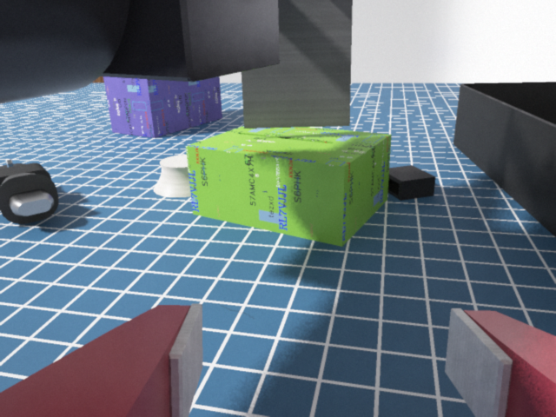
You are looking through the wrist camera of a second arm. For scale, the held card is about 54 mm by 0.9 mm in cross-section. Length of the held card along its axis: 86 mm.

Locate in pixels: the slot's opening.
(283,137)
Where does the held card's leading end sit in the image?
(296,127)
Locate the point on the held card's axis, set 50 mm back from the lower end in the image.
(295,22)
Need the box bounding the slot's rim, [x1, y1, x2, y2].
[237, 132, 334, 143]
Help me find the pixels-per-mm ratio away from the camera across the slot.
0.4
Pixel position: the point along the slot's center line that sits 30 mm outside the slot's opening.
(281,78)
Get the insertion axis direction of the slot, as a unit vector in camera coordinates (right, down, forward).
[0.03, 0.93, 0.37]
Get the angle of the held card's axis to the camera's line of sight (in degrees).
81 degrees
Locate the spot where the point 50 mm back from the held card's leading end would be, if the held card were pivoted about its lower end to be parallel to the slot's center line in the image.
(295,22)
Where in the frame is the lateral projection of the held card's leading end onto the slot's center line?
(282,127)
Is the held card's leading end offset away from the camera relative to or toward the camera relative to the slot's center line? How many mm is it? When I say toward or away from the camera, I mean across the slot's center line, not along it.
Can't tell exactly from this view: somewhere between 8.0 mm toward and 2.0 mm away. I'd look again from closer, or from another side.
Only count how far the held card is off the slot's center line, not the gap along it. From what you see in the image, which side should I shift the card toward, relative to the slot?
The left
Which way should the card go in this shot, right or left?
It should go left.
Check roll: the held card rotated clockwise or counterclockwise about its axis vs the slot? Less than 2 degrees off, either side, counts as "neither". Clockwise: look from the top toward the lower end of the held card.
counterclockwise
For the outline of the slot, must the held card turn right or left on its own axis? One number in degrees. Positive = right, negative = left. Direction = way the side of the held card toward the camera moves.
-29
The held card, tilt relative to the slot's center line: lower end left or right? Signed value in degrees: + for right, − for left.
0
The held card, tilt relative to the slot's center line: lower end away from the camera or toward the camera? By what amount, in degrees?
toward, 3 degrees
